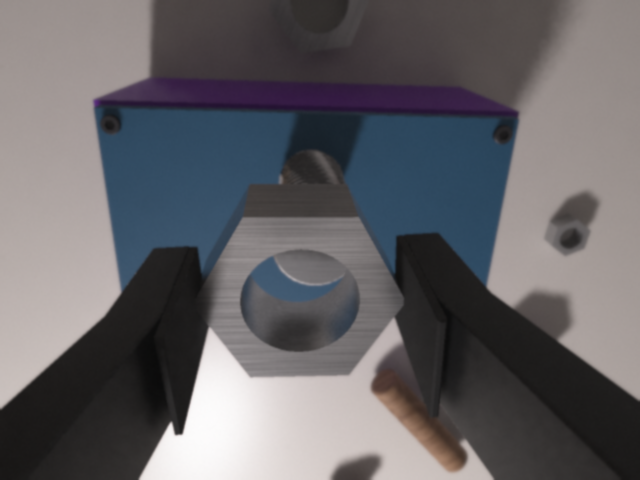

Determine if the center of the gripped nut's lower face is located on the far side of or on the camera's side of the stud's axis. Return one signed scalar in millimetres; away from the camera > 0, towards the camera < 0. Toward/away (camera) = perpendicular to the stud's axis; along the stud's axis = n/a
-1.2
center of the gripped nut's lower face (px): (298, 258)
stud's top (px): (316, 247)
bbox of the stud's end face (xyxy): [275, 209, 357, 283]
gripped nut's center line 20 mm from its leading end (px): (300, 302)
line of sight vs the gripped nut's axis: 27°
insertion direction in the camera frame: [-0.04, -0.41, 0.91]
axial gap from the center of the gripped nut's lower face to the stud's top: 8.3 mm
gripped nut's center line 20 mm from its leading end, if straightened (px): (298, 301)
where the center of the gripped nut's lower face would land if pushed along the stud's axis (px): (298, 244)
